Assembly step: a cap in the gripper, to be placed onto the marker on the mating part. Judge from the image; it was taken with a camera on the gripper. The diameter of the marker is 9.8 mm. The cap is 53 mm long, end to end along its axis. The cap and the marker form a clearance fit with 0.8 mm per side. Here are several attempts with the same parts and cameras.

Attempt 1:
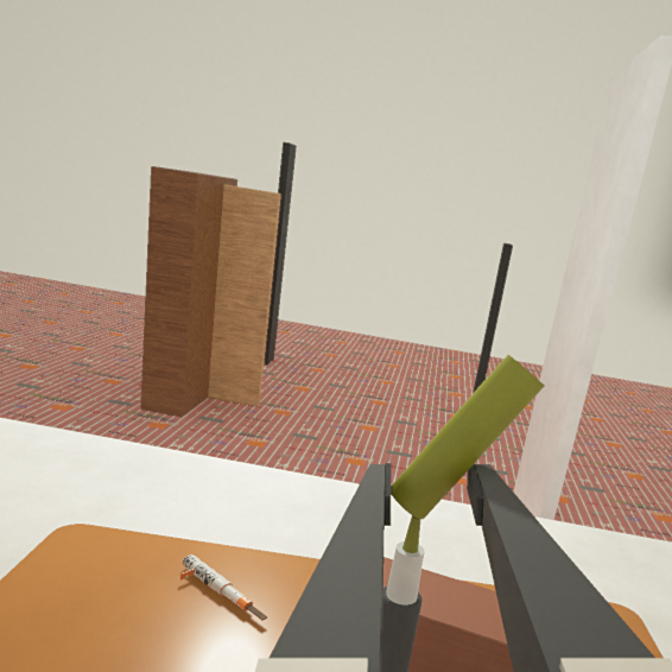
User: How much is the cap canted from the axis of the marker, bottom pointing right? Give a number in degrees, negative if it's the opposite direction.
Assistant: -31

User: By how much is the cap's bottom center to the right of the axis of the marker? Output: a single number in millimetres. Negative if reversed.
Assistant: -3.7

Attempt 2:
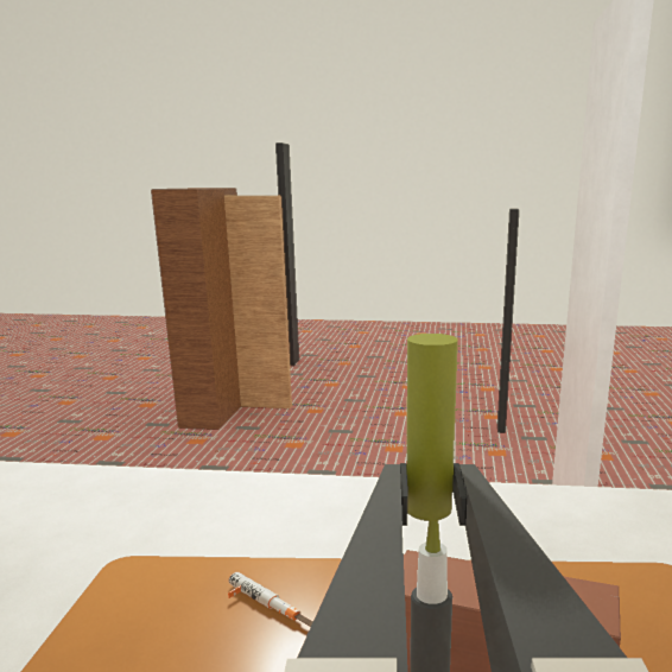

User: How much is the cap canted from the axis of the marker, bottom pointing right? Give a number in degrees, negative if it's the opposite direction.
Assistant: 0

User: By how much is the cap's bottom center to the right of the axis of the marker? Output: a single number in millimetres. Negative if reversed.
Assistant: -1.5

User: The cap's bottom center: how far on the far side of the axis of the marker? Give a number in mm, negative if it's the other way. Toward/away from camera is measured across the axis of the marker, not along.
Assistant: -1.0

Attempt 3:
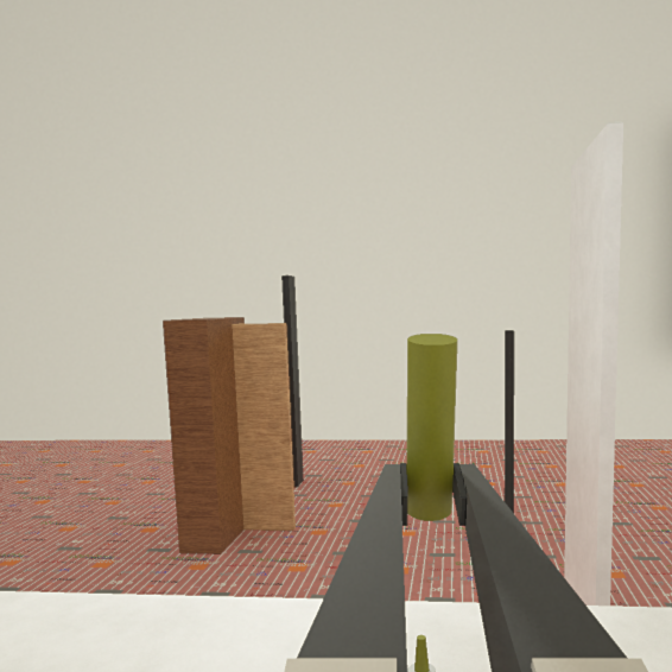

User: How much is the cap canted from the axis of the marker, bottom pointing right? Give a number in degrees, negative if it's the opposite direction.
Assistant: -2

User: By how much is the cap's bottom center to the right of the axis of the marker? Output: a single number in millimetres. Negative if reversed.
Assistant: 3.0

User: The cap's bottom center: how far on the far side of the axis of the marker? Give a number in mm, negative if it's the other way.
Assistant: -2.3

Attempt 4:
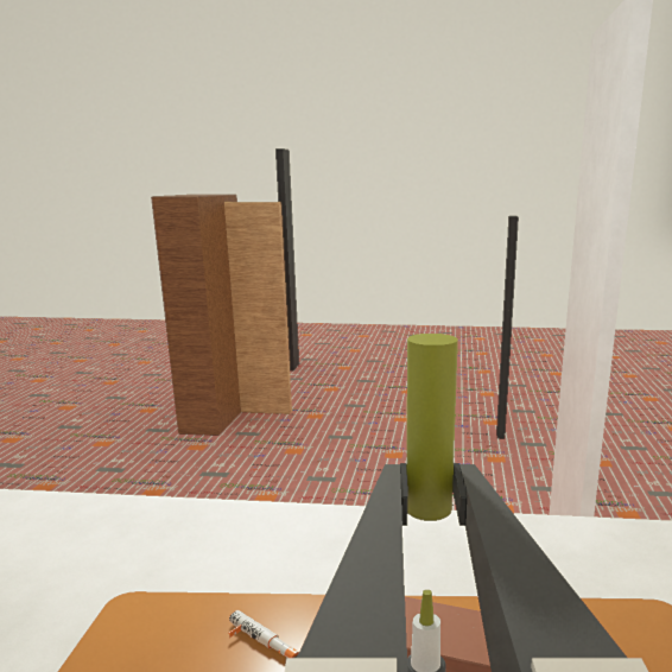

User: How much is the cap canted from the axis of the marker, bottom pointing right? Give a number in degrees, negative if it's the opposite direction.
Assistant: 0

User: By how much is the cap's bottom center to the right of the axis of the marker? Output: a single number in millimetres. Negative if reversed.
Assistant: 0.0

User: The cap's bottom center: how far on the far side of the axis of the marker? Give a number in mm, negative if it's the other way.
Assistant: 0.0

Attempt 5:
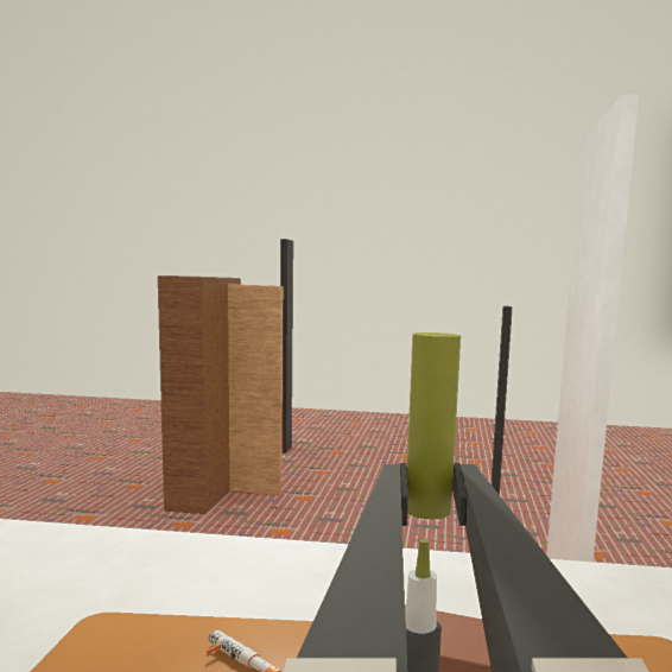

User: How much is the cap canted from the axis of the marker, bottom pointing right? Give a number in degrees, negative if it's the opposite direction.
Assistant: 0

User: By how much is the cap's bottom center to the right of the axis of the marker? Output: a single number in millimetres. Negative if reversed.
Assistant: 0.7

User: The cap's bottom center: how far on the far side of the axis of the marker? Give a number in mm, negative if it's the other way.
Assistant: 0.0

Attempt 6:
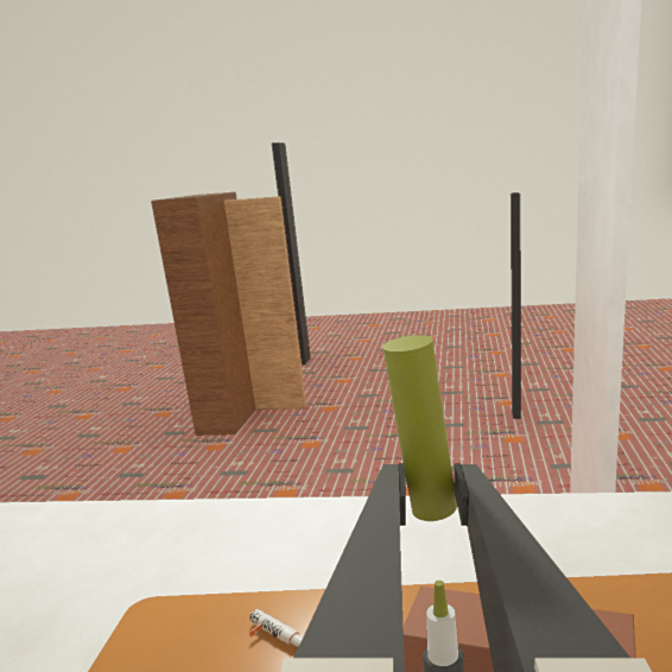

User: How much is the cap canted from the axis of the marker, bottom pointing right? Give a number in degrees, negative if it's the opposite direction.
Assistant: 5

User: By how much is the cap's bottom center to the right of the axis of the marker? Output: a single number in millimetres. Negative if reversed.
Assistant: -0.2

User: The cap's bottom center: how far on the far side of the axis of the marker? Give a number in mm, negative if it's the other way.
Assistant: 4.7

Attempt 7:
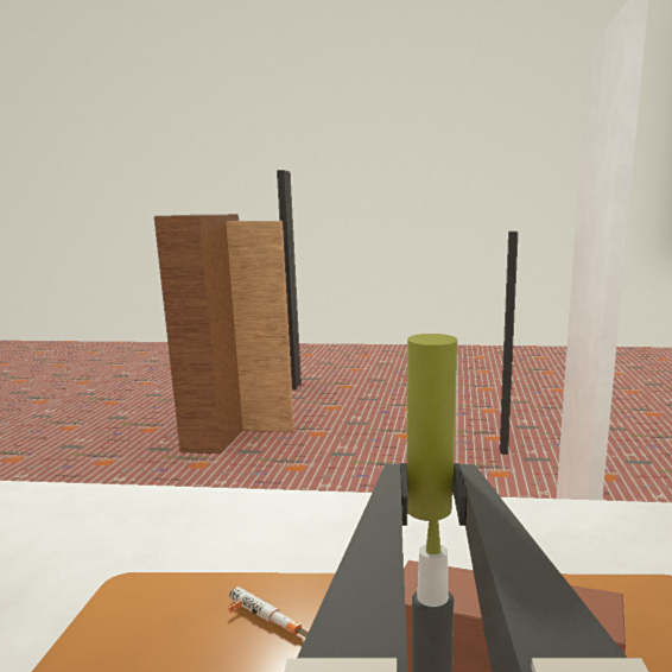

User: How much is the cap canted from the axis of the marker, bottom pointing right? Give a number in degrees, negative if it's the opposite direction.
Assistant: -1

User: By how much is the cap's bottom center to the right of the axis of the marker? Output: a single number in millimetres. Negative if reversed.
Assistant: -1.4

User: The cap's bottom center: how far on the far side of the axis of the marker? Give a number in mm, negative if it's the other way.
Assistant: -0.1

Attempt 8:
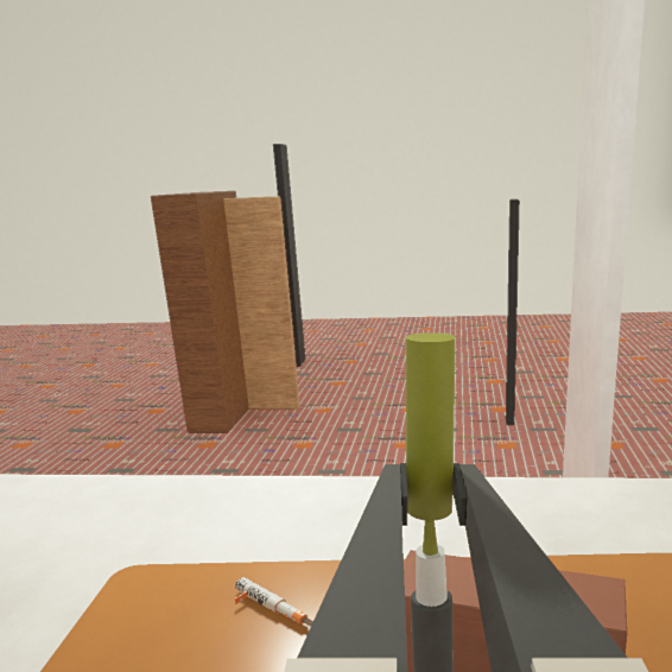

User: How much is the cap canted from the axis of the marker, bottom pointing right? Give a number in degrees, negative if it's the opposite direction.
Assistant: -2

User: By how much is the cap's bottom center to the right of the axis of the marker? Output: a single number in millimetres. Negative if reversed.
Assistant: 0.0

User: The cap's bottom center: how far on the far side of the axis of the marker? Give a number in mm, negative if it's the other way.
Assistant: 0.7
